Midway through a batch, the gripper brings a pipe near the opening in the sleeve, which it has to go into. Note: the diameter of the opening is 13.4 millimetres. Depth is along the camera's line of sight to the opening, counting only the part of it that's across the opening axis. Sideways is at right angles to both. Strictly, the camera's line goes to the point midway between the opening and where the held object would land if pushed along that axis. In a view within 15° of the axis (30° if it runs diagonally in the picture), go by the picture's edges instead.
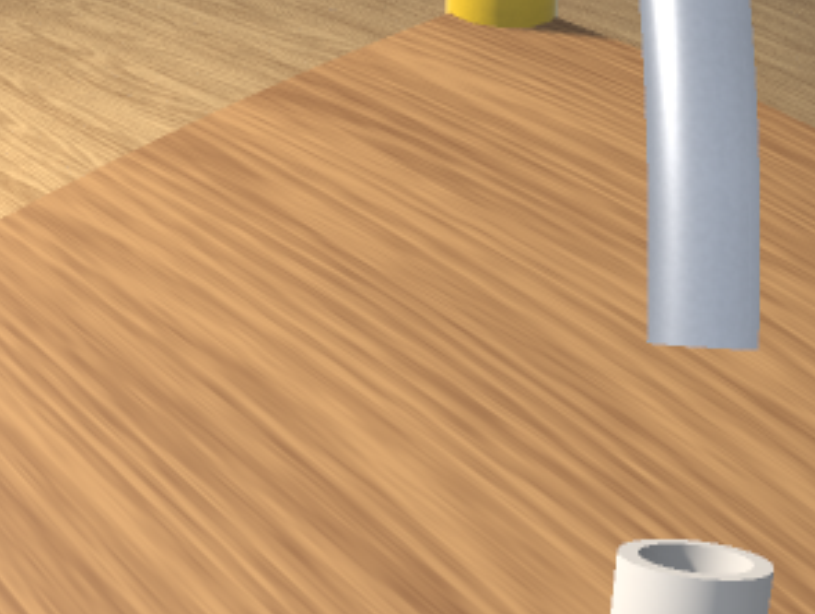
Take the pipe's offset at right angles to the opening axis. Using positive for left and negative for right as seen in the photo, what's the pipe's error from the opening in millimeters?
+1 mm
